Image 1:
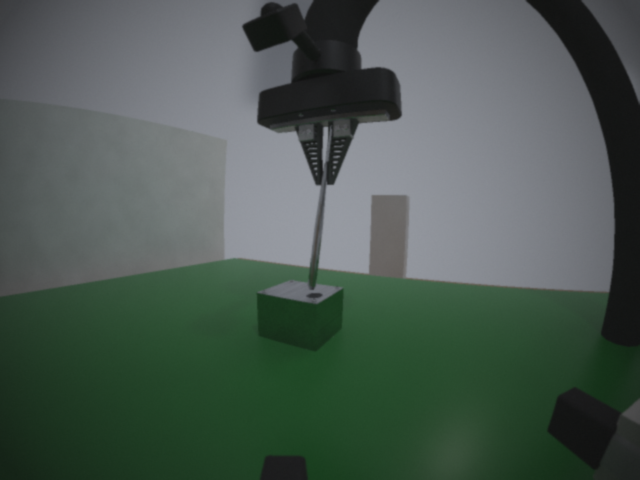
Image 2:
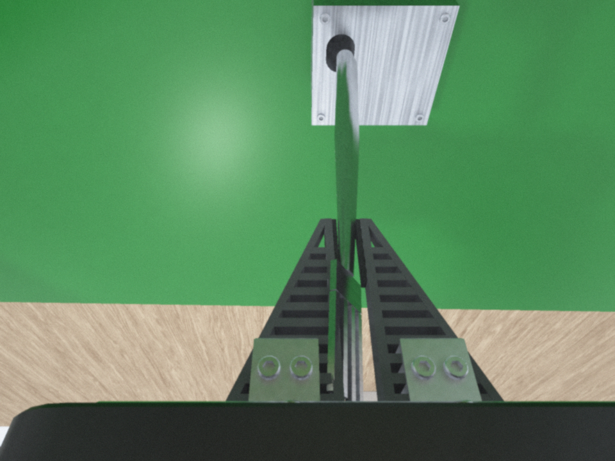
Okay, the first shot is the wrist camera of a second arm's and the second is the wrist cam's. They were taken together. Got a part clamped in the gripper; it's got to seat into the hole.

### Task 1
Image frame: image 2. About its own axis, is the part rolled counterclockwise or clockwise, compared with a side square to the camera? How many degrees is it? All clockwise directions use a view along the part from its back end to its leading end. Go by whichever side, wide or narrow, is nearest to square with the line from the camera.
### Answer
counterclockwise, 25°

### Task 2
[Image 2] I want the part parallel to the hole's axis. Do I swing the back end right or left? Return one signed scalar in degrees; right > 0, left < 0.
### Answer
+5

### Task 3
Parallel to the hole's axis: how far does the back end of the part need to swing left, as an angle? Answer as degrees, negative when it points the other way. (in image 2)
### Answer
-5

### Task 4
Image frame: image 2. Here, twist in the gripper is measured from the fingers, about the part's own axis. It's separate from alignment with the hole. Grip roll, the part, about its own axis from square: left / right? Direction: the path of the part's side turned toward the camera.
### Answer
left

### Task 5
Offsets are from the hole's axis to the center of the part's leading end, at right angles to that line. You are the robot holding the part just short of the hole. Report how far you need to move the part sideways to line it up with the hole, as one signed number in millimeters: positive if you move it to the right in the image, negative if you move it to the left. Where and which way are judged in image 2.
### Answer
-3.2 mm

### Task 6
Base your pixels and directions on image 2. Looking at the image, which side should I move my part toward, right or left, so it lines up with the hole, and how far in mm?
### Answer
Left, 3.2 mm

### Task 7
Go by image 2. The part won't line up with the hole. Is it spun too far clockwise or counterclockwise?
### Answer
It's spun 30° too far counterclockwise.

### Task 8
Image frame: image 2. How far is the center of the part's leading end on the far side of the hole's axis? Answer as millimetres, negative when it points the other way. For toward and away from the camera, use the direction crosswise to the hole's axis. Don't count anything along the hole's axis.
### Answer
-0.7

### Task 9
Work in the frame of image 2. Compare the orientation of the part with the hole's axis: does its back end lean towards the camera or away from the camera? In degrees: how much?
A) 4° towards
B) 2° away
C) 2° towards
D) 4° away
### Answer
D

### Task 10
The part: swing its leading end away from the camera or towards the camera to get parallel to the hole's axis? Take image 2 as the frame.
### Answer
away
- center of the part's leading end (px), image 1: (311, 289)
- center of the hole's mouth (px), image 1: (314, 295)
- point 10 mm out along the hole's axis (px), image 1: (314, 285)
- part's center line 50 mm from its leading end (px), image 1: (317, 238)
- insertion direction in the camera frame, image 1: [-0.02, 1.00, 0.09]
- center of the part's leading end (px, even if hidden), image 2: (347, 57)
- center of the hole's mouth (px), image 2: (340, 54)
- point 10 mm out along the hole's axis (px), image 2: (341, 63)
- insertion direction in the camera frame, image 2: [0.00, -0.76, 0.65]
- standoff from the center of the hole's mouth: 6.3 mm
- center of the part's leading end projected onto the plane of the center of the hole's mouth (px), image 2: (346, 51)
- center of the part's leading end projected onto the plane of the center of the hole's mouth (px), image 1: (311, 295)
